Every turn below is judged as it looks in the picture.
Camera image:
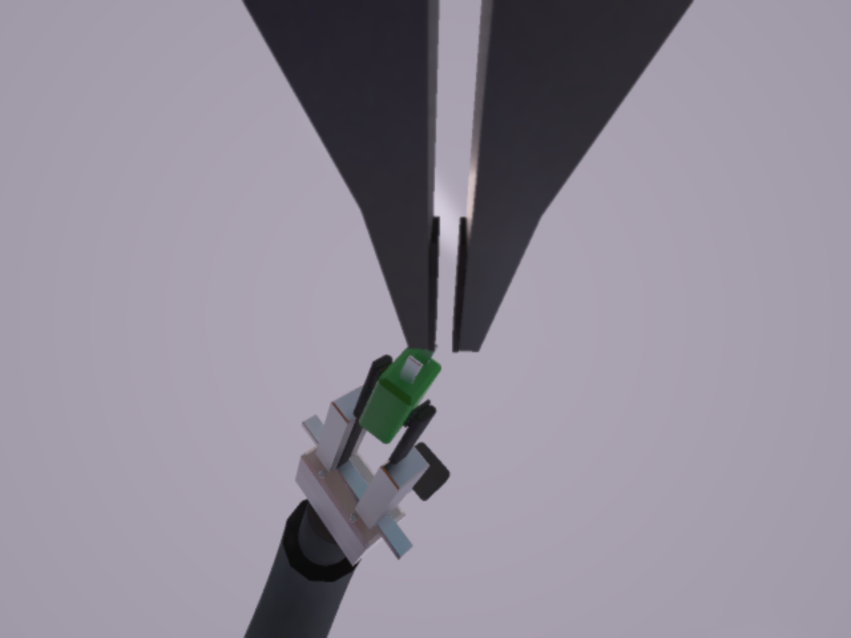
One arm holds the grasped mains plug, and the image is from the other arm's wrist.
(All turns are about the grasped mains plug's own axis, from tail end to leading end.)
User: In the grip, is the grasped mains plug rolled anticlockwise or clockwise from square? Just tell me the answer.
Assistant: anticlockwise
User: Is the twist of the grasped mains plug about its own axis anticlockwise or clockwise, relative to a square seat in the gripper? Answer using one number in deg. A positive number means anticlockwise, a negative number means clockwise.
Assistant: 16
